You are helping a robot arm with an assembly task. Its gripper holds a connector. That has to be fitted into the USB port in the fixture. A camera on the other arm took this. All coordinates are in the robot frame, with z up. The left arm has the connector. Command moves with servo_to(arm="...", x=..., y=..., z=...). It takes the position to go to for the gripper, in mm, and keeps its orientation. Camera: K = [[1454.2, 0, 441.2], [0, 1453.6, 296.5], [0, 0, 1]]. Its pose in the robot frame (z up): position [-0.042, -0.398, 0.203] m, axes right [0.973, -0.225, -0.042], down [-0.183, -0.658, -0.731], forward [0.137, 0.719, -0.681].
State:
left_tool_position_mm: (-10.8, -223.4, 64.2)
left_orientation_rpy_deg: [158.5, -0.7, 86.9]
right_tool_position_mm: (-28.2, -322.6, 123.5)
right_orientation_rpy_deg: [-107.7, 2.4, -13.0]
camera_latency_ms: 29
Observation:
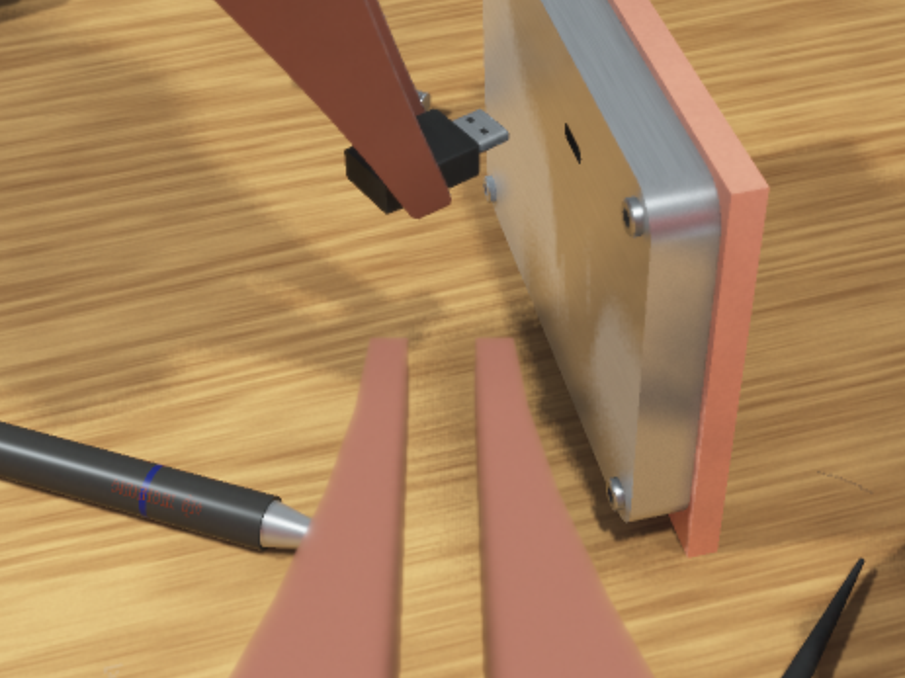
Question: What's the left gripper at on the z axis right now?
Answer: 64.2 mm
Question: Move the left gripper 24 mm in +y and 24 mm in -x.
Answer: servo_to(arm="left", x=-34.8, y=-199.4, z=64.2)
